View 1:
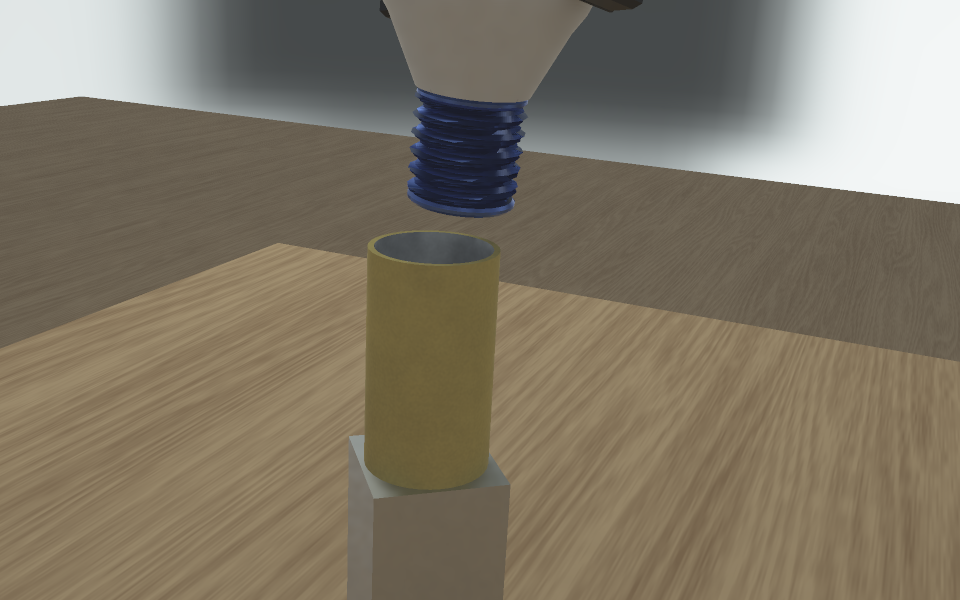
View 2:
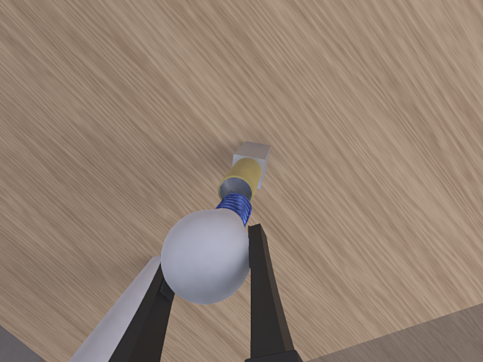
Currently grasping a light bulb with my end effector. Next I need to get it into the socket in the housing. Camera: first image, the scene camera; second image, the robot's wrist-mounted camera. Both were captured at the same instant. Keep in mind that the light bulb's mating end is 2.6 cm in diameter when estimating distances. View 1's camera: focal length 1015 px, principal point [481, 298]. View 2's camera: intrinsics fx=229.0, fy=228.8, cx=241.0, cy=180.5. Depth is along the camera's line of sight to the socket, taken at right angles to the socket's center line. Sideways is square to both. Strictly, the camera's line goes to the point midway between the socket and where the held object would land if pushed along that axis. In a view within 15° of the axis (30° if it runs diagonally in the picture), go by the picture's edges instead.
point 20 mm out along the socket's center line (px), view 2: [229, 203]
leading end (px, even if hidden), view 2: [236, 206]
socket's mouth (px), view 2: [235, 192]

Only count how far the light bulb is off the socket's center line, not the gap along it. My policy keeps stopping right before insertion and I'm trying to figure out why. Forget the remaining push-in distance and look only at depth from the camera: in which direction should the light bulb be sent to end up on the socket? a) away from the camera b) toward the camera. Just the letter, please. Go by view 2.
b

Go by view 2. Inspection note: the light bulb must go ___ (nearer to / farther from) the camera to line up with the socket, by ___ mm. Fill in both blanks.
Nearer to, 5.4 mm
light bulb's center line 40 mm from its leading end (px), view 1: [480, 25]

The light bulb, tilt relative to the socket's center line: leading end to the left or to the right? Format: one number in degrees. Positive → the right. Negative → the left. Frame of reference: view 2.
3

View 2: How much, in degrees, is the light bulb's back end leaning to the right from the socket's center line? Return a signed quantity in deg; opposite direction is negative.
-3
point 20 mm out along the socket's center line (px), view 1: [437, 160]
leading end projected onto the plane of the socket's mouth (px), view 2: [239, 201]
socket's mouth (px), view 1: [434, 247]

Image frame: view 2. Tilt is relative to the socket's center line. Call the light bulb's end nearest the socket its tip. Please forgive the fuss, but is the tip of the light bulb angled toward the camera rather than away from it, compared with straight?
Yes

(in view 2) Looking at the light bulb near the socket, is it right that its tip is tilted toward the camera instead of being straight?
Yes
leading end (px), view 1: [460, 201]
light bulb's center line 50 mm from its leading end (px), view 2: [212, 246]
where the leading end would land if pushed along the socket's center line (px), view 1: [458, 241]
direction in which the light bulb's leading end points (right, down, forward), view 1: [-0.12, 0.92, 0.36]

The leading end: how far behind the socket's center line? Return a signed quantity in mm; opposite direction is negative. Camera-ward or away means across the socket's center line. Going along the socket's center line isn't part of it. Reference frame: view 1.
5.9
